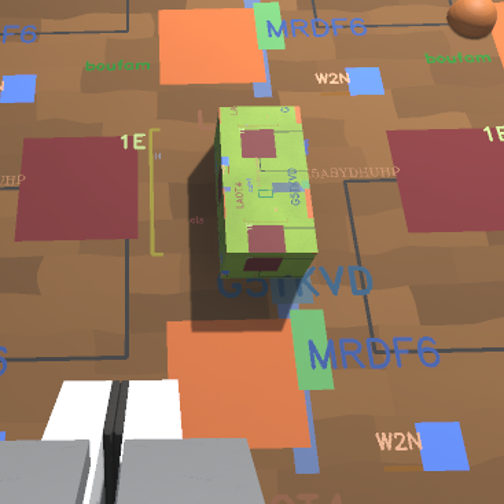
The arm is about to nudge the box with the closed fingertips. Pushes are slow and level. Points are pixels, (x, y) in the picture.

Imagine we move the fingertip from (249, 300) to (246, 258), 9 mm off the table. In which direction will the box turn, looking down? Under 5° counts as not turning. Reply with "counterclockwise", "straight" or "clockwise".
straight
